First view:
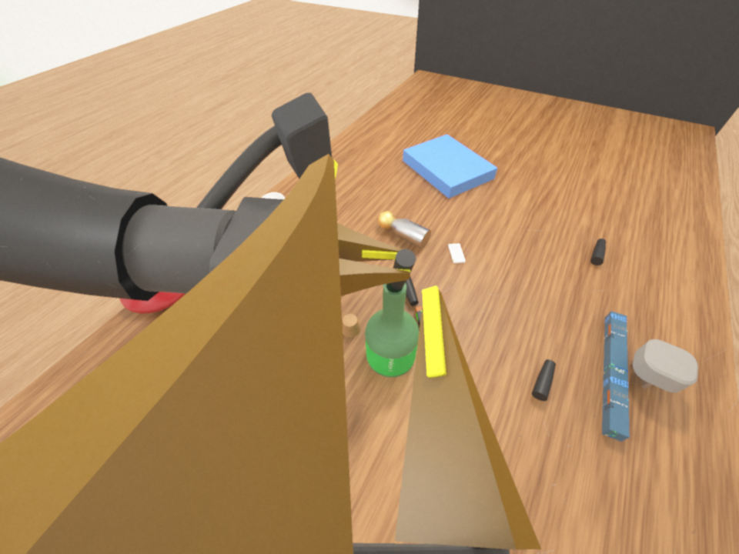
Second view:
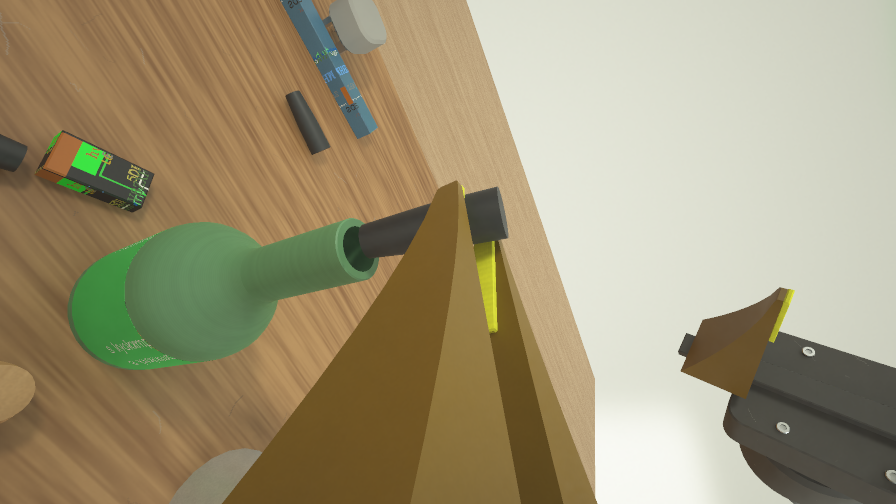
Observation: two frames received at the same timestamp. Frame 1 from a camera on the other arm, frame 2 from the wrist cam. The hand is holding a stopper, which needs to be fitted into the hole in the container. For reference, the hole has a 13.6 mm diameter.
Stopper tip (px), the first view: (397,284)
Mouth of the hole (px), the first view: (394,286)
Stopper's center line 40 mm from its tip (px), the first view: (405,257)
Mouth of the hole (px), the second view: (359,248)
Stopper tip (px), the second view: (367,241)
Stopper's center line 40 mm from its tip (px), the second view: (502,212)
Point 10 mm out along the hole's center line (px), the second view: (387,241)
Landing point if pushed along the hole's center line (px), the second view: (360,243)
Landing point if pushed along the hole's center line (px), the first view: (397,285)
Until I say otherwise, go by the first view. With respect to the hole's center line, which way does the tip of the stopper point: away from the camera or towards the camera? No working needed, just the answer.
Away
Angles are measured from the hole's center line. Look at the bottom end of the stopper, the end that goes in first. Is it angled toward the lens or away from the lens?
away
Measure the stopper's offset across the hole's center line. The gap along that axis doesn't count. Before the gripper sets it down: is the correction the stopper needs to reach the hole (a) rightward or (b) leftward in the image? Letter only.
b
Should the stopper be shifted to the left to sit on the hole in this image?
Yes
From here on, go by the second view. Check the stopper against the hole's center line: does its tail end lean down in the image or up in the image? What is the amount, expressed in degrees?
Down, 3°
